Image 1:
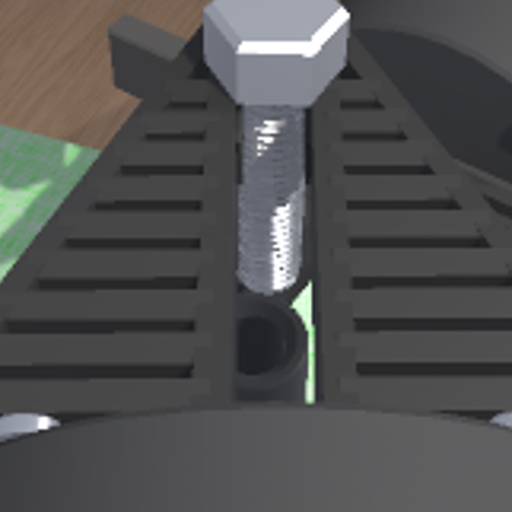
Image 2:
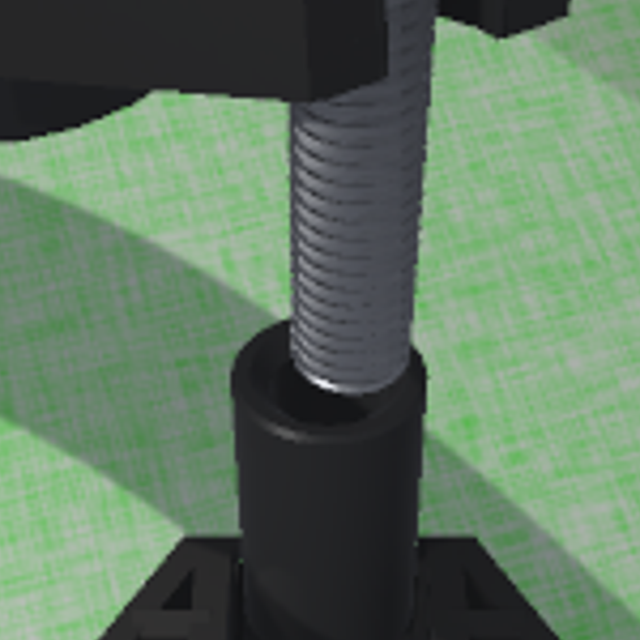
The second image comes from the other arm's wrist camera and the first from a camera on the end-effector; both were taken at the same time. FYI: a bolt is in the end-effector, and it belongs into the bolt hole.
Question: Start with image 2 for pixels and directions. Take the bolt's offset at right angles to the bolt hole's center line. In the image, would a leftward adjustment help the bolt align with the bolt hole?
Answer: Yes
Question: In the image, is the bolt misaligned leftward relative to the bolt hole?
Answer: No
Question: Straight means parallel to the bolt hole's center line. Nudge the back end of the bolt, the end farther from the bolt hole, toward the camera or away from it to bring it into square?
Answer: Away from it
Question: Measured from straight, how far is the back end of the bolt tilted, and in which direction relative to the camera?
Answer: 4°, toward the camera
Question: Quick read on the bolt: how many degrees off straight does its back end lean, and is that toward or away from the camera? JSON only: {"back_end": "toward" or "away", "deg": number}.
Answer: {"back_end": "toward", "deg": 4}
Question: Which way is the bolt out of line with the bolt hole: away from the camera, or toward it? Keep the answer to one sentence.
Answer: It is out of line toward the camera.
